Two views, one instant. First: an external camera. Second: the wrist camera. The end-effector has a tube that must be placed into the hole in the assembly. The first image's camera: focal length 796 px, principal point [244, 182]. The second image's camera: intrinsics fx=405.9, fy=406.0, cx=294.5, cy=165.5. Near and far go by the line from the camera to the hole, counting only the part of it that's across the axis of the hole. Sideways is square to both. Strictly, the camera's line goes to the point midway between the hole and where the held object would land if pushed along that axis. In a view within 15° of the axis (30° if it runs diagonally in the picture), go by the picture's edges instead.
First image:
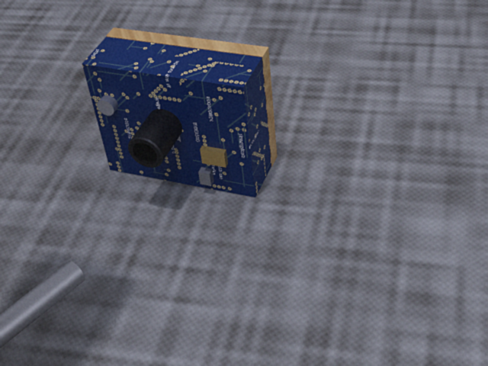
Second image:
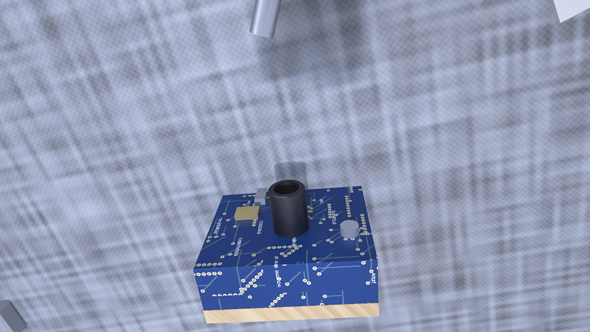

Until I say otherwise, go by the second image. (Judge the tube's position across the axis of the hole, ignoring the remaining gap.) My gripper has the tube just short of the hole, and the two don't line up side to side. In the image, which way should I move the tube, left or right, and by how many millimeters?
Right, 1 mm
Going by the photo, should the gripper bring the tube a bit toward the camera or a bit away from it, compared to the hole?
A bit toward the camera, 3 mm.
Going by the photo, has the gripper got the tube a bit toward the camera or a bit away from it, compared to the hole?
A bit away from the camera, 3 mm.
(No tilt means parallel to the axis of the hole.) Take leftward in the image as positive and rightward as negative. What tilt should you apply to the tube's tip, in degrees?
-20°
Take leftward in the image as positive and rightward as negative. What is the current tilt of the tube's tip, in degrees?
20°
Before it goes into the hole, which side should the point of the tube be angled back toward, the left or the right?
It should be angled back toward the right.
